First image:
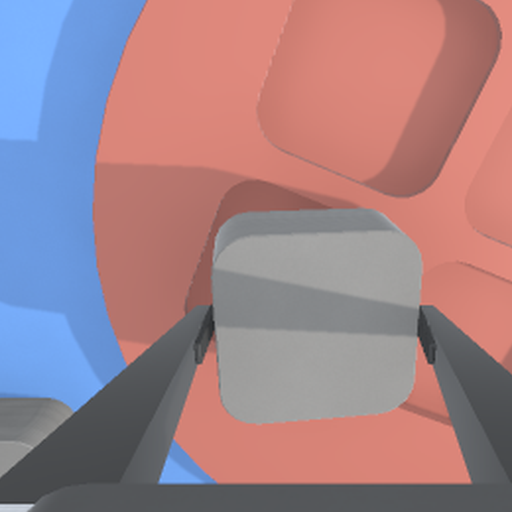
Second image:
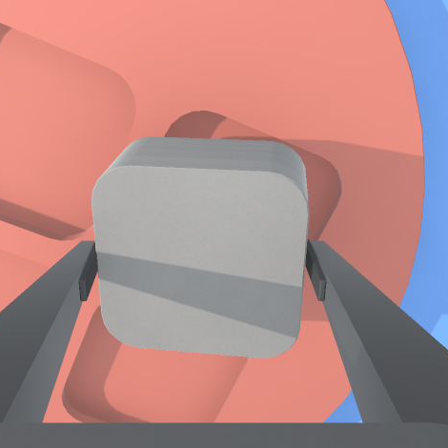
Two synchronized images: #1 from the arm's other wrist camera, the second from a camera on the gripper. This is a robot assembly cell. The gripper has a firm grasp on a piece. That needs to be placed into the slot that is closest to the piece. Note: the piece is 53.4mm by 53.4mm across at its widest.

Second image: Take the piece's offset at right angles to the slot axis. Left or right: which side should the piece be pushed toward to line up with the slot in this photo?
right
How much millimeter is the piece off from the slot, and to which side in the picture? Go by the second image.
6.4 mm to the left
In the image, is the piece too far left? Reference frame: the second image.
Yes
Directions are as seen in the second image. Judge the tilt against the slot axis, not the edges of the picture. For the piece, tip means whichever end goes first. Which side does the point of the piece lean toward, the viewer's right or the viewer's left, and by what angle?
The viewer's right, 8.0°
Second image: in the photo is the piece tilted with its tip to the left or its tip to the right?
right
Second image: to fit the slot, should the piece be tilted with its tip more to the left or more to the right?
left
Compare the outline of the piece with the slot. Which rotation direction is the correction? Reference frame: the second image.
Clockwise
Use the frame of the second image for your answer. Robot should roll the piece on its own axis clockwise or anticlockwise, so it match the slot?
clockwise
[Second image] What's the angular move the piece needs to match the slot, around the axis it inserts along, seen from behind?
22.7 degrees clockwise
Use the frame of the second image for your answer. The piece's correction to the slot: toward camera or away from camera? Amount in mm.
Away from camera, 1.2 mm.
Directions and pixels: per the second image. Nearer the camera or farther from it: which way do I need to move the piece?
Farther from it.
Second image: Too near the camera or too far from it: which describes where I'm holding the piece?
Too near the camera.
